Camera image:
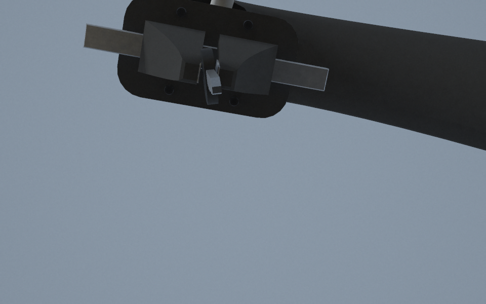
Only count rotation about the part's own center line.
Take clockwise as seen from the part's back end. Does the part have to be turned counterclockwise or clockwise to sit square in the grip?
counterclockwise
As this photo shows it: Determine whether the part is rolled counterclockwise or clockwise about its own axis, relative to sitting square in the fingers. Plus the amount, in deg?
16° counterclockwise
